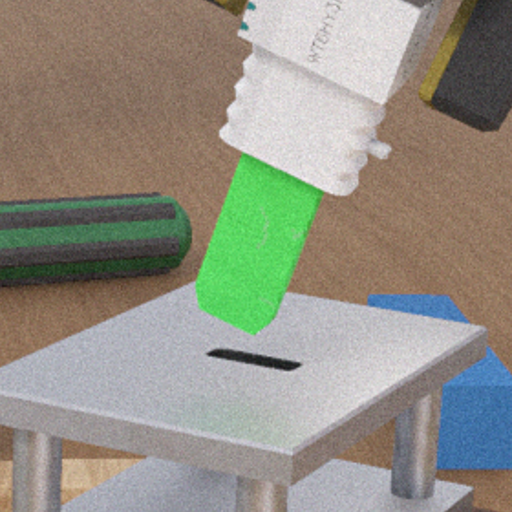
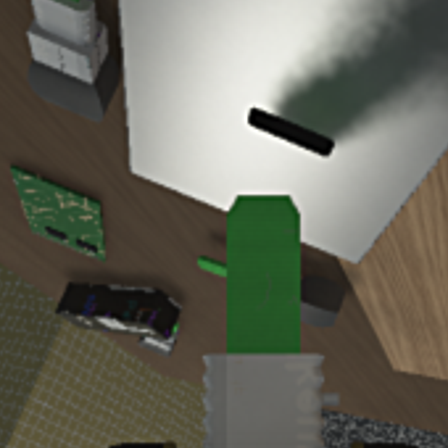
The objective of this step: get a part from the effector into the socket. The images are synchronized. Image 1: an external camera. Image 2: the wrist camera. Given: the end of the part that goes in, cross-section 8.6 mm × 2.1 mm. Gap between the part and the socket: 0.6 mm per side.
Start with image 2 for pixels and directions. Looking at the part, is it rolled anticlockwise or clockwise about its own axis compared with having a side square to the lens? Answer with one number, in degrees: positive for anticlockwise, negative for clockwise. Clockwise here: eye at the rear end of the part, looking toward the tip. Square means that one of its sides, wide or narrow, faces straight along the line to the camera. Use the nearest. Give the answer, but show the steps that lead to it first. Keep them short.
Across its tip, its midline runs from [237, 197] to [289, 197]
Square to the camera, that would run from [237, 197] to [289, 197]
So it's rolled about 0°
Final answer: 0
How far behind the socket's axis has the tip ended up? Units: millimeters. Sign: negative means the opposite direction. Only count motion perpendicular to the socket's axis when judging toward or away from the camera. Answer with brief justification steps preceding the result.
Image 2: tip at [263, 197], socket at [290, 132]
Image 1: tip at [228, 319], socket at [254, 359]
Let g be the gap along the axis, d the offset away from image 2's camera, and s the offset to the right in image 2
s ≈ -0.2 mm
In image 2 it looks 7.9 mm out along the axis: 0.83 g + 0.56 d = 7.9
In image 1 it looks 3.9 mm out along the axis: 0.96 g - 0.26 d - 0.13 s = 3.9
Solving: g = 5.6 mm, d = 5.8 mm
Final answer: 5.8
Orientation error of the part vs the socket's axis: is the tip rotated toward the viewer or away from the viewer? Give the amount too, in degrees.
Toward, 7°
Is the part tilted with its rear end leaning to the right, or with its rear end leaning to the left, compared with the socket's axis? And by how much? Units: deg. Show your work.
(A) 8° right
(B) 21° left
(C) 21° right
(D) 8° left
Tip at [263, 197]
20 mm back along its center line: [263, 364]
If it were straight, that would be at [204, 348]
The difference has a component of 61.9 px to the right
At about 8.71 px/mm, that's 61.9 / 8.71 = 7.1 mm
Its rear end leans asin(7.1 / 20) = 21° that way, so its tip points to the left
Final answer: C
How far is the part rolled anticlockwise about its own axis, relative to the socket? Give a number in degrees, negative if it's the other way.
8
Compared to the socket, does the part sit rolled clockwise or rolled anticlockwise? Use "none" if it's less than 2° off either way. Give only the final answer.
Anticlockwise
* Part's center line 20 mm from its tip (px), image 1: [291, 151]
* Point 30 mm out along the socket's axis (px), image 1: [269, 71]
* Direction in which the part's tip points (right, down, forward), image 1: [-0.31, 0.77, 0.56]
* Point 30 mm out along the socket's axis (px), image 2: [196, 373]
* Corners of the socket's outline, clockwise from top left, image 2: [252, 106], [334, 141], [327, 157], [248, 124]
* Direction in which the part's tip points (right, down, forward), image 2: [0.00, -1.00, 0.07]
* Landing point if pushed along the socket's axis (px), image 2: [278, 158]
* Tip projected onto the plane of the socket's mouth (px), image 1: [226, 372]
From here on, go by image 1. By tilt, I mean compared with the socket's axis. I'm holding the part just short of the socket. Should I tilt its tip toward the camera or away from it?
Toward the camera.
